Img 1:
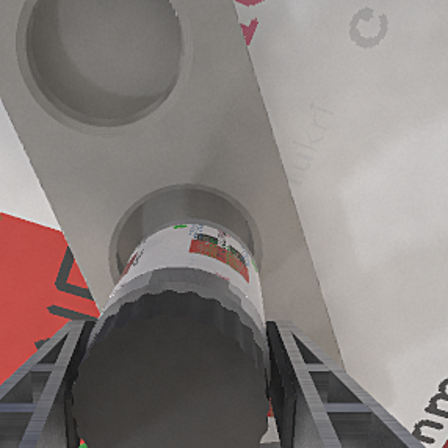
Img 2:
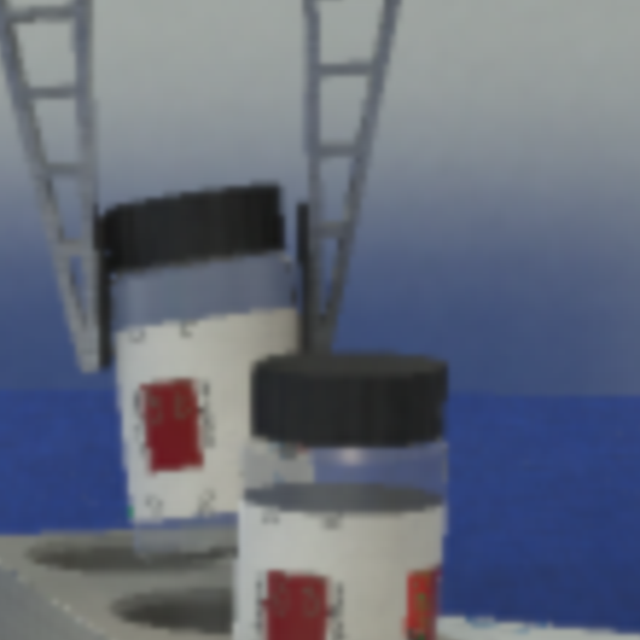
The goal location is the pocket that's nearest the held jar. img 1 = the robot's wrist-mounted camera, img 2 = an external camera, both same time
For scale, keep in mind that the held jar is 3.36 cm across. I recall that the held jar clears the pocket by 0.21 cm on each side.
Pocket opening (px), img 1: (186, 257)
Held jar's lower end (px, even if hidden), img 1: (192, 281)
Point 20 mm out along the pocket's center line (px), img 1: (192, 290)
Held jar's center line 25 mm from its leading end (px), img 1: (186, 316)
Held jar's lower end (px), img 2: (227, 552)
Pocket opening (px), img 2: (220, 610)
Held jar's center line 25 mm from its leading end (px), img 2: (214, 419)
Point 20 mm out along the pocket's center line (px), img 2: (225, 505)
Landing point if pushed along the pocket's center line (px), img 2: (224, 612)
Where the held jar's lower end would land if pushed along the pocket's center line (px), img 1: (189, 262)

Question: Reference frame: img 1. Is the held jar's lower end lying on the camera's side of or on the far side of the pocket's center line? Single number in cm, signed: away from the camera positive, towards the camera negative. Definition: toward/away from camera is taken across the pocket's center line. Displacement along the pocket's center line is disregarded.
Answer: 0.2

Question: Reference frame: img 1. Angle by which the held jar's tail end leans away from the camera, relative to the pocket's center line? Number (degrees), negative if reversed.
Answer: -9

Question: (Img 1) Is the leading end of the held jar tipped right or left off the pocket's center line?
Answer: Right

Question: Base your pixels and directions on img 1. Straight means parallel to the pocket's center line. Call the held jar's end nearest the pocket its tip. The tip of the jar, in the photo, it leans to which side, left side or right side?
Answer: right

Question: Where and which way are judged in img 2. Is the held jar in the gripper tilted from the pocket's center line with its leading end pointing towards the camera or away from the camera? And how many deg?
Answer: 8 deg towards

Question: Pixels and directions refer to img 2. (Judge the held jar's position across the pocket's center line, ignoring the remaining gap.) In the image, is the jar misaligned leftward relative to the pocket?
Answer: No

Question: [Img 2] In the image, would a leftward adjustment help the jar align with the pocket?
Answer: Yes
